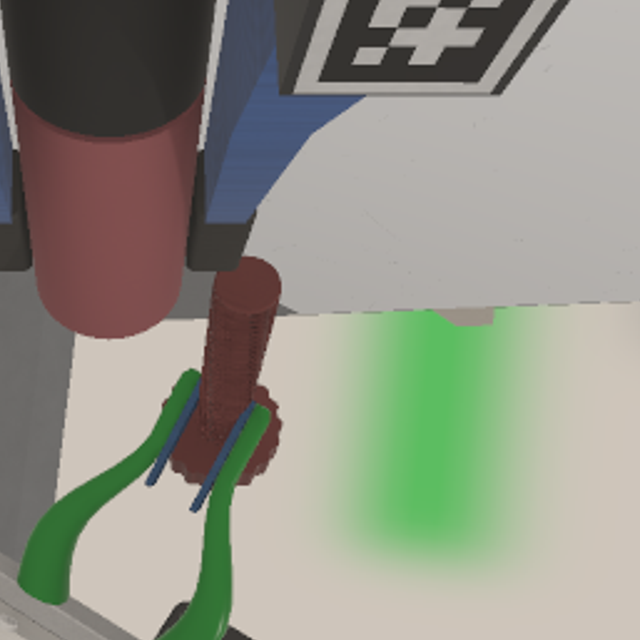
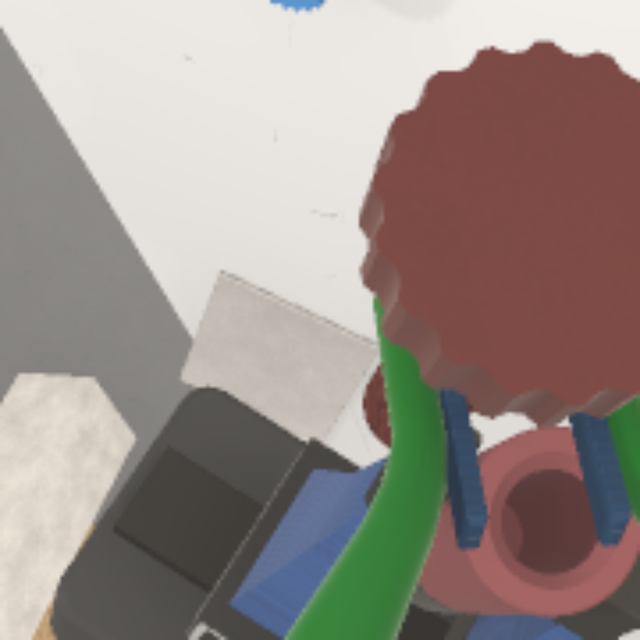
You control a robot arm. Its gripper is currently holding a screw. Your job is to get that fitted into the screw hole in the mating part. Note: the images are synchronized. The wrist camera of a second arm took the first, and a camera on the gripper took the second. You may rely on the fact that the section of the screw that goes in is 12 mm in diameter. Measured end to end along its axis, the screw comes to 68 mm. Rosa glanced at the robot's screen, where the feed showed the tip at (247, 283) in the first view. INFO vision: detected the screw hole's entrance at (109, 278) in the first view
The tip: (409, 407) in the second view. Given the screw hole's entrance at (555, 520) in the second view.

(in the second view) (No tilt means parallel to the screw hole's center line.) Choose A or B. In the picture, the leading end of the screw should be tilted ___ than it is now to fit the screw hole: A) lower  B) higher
B
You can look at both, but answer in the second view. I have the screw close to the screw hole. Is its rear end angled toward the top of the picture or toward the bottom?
Top
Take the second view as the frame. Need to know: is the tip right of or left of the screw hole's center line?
left
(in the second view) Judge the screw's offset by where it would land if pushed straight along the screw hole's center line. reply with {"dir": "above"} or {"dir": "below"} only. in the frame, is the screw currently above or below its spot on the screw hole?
{"dir": "above"}
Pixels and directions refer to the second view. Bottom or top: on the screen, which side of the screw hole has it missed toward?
top
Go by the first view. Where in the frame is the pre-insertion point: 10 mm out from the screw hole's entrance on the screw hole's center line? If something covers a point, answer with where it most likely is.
(109, 312)
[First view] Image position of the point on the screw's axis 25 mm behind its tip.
(234, 352)
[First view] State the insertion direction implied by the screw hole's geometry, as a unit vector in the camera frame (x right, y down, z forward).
[0.01, -0.43, -0.90]
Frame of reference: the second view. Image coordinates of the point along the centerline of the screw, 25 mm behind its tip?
(449, 357)
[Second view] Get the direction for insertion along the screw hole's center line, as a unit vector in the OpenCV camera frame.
[0.00, 0.21, 0.98]
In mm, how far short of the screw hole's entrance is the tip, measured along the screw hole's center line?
3 mm
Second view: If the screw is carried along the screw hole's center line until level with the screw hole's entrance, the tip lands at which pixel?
(404, 411)
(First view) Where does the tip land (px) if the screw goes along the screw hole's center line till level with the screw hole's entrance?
(250, 271)
